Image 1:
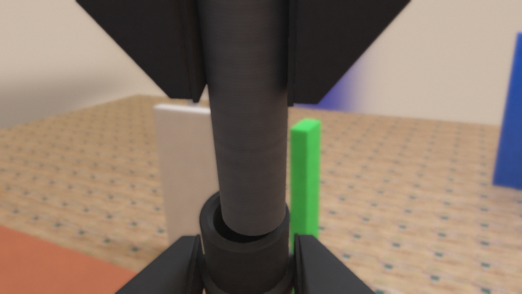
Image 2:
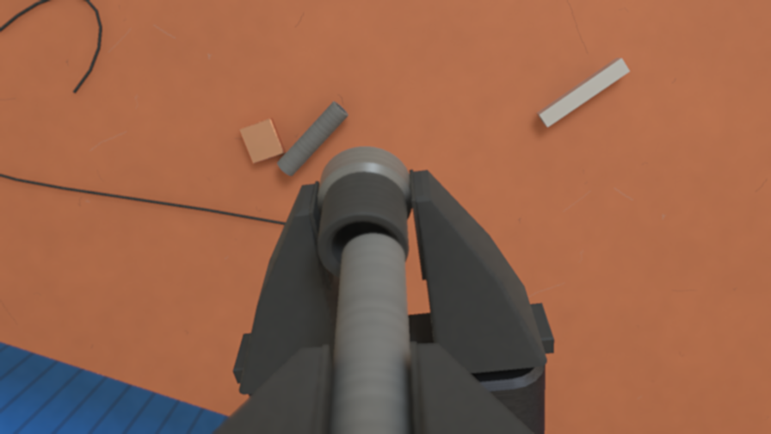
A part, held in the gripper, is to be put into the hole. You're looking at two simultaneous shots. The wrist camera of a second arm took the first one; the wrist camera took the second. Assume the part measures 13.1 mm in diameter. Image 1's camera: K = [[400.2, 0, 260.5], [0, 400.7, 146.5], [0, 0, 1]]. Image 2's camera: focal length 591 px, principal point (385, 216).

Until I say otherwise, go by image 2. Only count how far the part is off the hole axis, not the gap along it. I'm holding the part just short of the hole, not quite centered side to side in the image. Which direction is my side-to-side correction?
Leftward.
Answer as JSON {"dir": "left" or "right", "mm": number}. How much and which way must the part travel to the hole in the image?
{"dir": "left", "mm": 2.1}
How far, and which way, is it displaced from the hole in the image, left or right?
2.1 mm right
